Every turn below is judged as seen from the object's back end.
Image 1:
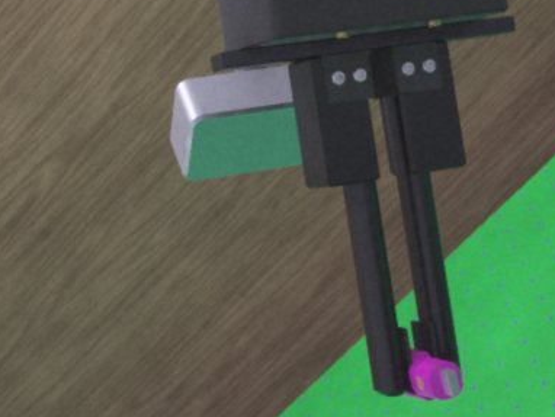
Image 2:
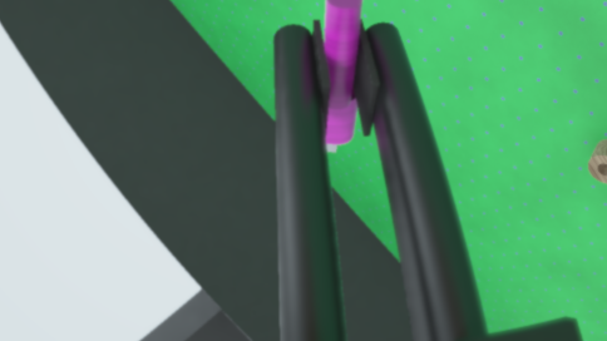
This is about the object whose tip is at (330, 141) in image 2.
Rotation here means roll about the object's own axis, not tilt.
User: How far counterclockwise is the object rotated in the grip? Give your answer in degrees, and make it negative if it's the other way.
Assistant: -6
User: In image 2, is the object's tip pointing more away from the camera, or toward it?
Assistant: Away
